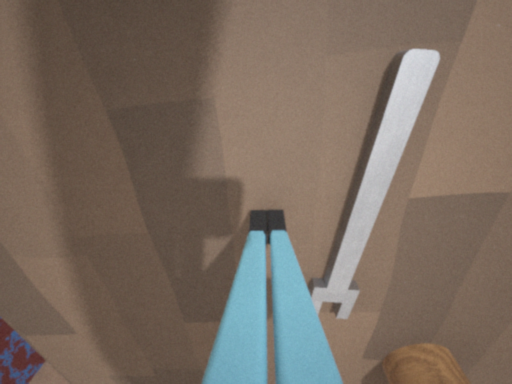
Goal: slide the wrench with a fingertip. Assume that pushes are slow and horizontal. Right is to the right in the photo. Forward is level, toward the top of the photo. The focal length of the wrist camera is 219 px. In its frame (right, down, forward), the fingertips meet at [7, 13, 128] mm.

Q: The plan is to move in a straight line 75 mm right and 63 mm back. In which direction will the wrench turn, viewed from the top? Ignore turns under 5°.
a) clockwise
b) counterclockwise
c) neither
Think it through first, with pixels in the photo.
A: The push goes from [267, 214] to [369, 289].
In the photo, it goes mostly right.
The center of mass is at [353, 233].
The push's line passes below the center of mass.
Pushing right, below the center of mass, turns it counterclockwise.
Answer: b
